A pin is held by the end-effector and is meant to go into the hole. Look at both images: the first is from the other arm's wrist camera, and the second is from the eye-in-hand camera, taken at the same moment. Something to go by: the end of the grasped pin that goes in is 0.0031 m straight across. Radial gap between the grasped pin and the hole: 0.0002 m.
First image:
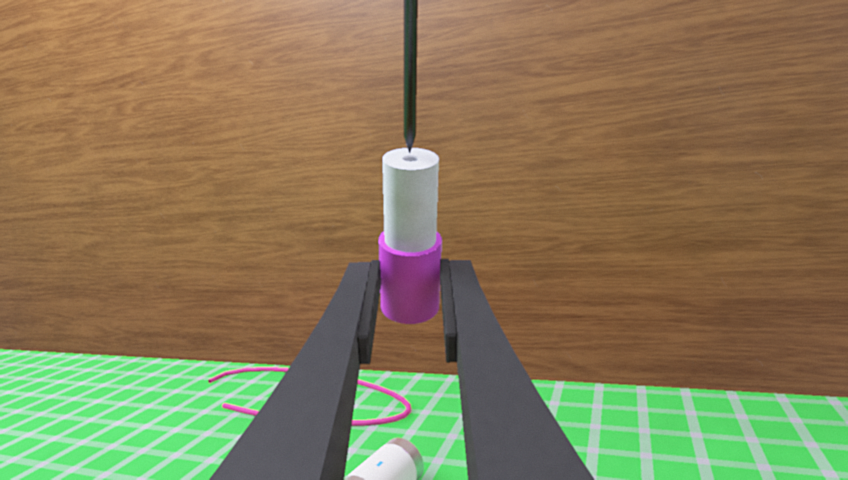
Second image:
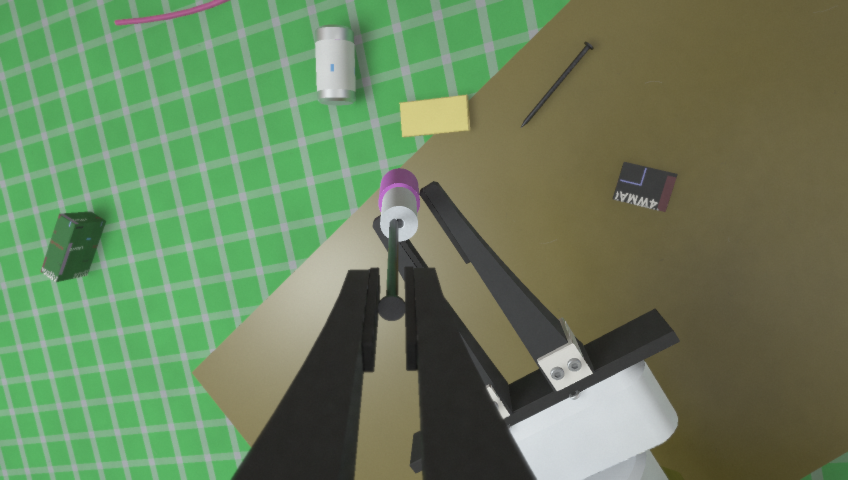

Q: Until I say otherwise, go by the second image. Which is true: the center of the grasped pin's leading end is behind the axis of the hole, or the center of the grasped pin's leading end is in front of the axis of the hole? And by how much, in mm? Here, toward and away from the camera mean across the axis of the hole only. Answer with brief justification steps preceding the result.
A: The second image: tip at (394, 218), hole at (399, 223)
The first image: tip at (409, 153), hole at (410, 158)
Let g be the gap along the axis, d the offset away from the second image's camera, and s the offset to the right in the second image
s ≈ -1.8 mm
In the second image it looks -1.8 mm out along the axis: 0.36 g + 0.93 d + 0.01 s = -1.8
In the first image it looks 1.3 mm out along the axis: 0.93 g - 0.3 d - 0.22 s = 1.3
Solving: g = 0.3 mm, d = -2.0 mm
Final answer: 2.0 mm in front

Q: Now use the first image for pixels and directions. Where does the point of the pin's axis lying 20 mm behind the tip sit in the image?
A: (410, 70)

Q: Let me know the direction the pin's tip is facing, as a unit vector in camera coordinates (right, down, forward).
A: [-0.02, 0.86, 0.51]

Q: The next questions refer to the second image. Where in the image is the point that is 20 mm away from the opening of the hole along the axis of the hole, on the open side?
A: (398, 246)

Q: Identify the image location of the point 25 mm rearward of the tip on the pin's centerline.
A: (393, 247)

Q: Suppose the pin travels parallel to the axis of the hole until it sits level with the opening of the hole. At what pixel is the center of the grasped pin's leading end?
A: (394, 218)

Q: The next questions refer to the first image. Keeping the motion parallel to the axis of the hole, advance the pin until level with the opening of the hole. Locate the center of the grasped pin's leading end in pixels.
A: (409, 154)

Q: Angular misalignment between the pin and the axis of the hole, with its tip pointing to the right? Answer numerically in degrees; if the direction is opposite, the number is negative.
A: 0
